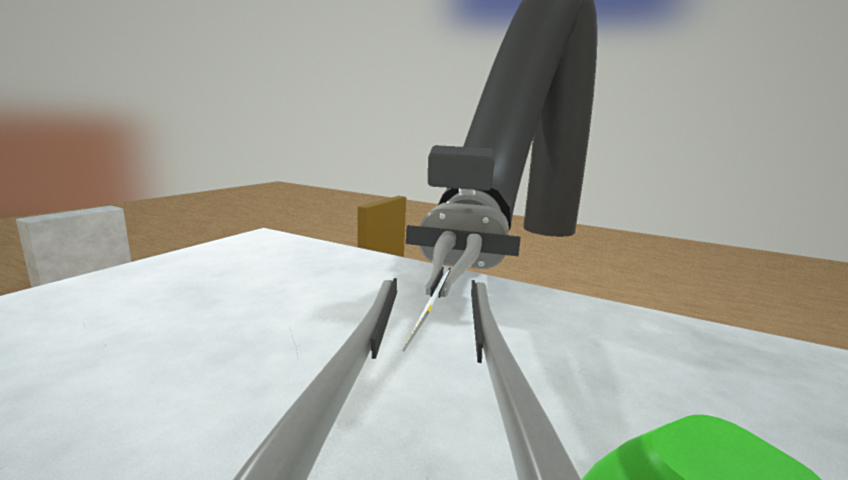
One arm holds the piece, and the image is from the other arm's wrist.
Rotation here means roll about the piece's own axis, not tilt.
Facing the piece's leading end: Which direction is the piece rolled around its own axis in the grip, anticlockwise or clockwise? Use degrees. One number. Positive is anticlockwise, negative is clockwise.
-26.6
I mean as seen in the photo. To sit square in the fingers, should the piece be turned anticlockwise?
Yes
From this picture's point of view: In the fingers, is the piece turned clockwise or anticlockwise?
Clockwise
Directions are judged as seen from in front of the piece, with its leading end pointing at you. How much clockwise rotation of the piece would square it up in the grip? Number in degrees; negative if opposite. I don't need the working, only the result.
-26.6
